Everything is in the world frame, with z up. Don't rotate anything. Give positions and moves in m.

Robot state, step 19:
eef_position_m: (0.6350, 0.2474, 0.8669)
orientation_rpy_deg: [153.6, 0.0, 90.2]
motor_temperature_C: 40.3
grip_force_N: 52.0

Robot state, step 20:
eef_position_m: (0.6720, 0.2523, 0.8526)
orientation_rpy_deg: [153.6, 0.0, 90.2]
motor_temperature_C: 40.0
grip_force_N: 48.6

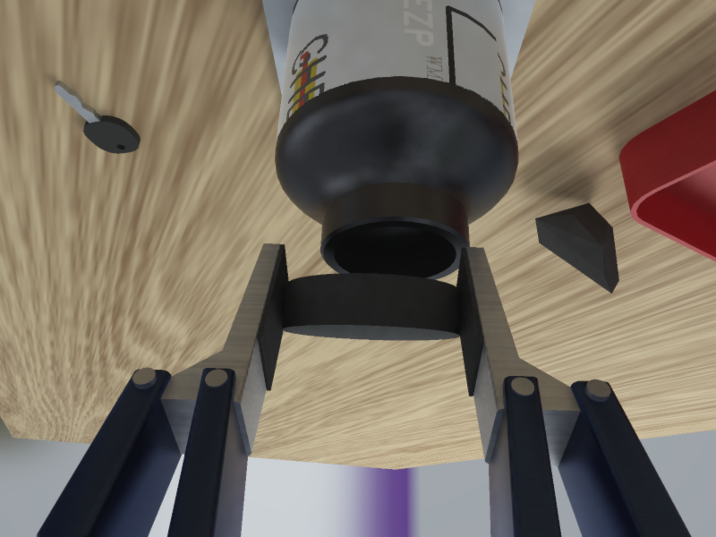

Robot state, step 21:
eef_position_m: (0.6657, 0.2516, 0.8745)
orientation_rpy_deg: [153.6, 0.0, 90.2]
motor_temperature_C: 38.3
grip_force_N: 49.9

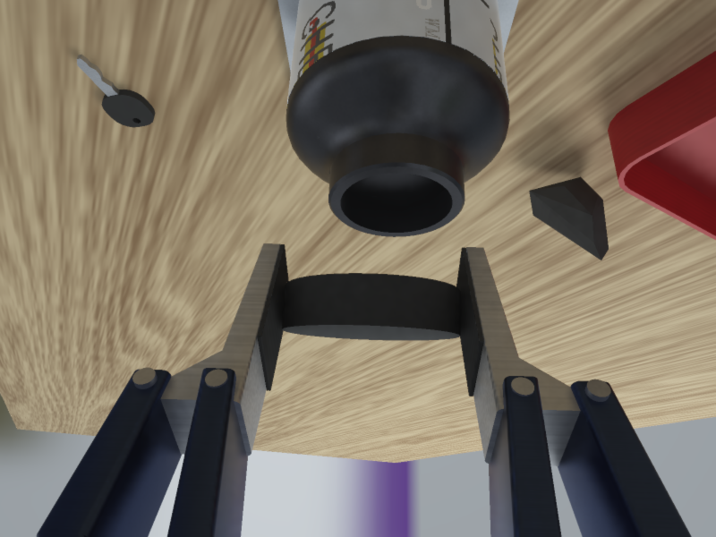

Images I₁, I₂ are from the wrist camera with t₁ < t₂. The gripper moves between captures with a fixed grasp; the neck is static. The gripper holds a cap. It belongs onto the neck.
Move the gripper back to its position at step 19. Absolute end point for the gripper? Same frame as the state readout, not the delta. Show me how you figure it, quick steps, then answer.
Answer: Now at (0.6657, 0.2516, 0.8745)
Move by (-0.0307, -0.0042, -0.0076)
x: 0.6657 - 0.0307 = 0.6350
y: 0.2516 - 0.0042 = 0.2474
z: 0.8745 - 0.0076 = 0.8669
Final answer: (0.6350, 0.2474, 0.8669)
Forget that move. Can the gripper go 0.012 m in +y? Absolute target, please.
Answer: (0.6657, 0.2636, 0.8745)
